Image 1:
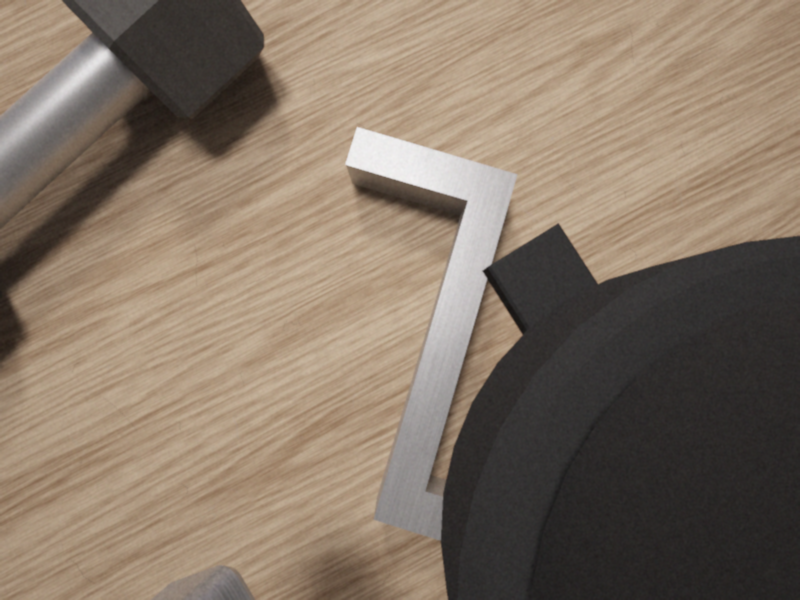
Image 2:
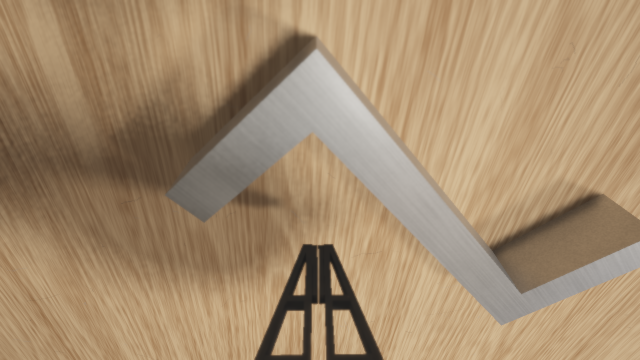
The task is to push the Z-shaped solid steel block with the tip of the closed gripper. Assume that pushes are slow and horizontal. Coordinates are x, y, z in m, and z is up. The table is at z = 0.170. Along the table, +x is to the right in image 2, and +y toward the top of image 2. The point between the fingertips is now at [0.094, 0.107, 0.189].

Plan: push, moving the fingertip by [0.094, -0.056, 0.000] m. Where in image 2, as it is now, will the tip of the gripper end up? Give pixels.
[522, 334]

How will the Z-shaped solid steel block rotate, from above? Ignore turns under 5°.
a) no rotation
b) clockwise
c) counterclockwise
a

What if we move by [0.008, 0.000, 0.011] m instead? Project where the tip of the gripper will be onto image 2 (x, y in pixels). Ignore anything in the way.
[341, 272]
